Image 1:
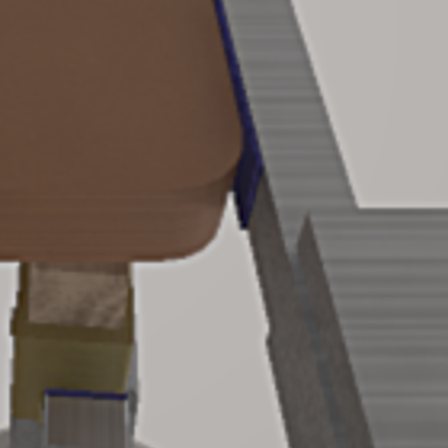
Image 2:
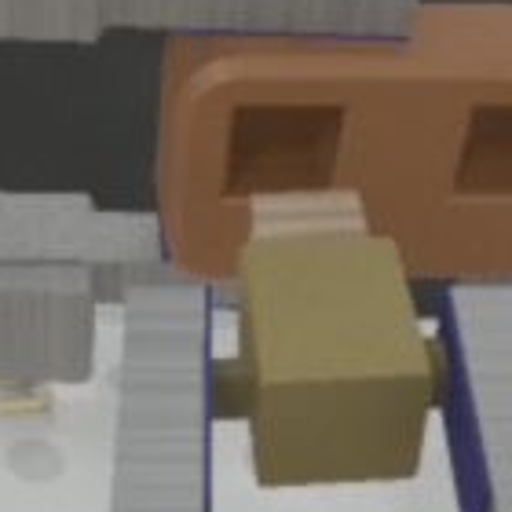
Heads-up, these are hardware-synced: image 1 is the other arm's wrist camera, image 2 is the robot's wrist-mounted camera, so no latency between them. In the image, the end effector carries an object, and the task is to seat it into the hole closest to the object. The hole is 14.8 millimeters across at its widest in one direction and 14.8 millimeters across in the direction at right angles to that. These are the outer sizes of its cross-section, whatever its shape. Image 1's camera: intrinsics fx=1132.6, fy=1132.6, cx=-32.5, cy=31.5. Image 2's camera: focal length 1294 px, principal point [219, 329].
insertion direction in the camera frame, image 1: [0.00, -0.70, -0.71]
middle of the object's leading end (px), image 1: [81, 234]
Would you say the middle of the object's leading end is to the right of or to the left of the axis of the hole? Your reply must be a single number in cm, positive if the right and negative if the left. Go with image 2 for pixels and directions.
-0.07
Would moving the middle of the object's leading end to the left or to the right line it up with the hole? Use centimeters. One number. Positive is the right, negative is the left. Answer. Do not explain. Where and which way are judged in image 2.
+0.07
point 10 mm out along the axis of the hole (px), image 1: [95, 216]
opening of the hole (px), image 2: [284, 156]
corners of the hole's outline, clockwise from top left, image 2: [234, 108], [347, 108], [331, 200], [224, 201]
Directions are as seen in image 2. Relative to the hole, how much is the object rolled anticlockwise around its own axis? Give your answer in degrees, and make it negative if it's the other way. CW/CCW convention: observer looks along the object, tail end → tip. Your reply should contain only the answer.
+5
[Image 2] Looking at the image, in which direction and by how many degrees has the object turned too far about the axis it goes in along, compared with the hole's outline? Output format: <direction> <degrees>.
counterclockwise 5
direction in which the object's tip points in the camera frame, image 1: [0.00, -0.73, -0.68]
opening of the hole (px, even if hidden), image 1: [101, 170]
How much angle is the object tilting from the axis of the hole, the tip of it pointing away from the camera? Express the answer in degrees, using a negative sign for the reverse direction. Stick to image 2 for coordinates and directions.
+1
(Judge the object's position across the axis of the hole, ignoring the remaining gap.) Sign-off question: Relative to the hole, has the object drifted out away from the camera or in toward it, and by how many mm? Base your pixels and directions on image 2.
Out away from the camera, 1.5 mm
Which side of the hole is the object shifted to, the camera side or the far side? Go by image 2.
The far side, 1.5 mm.
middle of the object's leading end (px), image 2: [300, 231]
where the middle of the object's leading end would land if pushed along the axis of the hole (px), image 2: [282, 166]
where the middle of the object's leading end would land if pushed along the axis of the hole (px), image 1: [88, 171]
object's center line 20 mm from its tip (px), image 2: [323, 342]
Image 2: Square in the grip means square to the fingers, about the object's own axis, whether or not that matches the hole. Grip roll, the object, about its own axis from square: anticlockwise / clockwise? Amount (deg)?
0°
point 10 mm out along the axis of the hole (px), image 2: [298, 202]
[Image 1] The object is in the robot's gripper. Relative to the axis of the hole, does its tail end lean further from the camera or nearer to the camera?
nearer
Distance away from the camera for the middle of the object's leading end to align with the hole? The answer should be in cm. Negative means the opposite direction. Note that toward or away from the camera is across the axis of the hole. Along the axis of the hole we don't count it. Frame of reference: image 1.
+0.04
